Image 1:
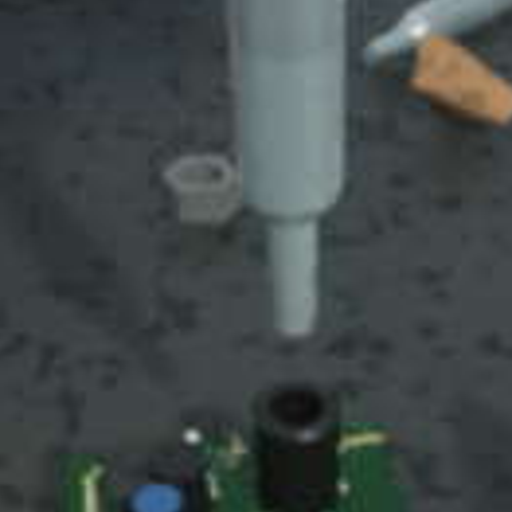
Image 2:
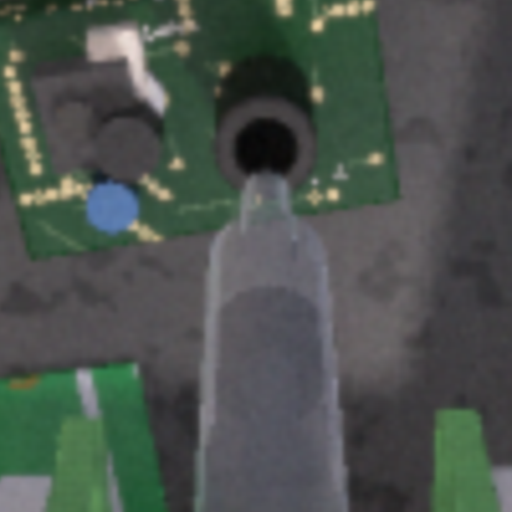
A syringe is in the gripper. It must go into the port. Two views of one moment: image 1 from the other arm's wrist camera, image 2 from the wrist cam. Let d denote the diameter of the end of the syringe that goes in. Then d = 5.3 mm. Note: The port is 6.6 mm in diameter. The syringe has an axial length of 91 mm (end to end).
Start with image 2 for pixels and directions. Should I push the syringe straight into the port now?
Yes. It's lined up and straight, so slide it straight in.
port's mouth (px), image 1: (296,406)
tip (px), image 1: (294,324)
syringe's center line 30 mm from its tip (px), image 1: (286,55)
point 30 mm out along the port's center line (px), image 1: (290,177)
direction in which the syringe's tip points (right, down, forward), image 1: [-0.03, 0.72, 0.70]
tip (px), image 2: (266,193)
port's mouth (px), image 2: (265,149)
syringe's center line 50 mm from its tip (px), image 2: (270,457)
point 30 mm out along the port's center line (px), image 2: (267,270)
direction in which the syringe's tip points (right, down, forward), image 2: [-0.03, -0.57, 0.82]
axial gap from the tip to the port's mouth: 12.1 mm
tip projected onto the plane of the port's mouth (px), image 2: (265,149)
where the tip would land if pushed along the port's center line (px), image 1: (296,406)
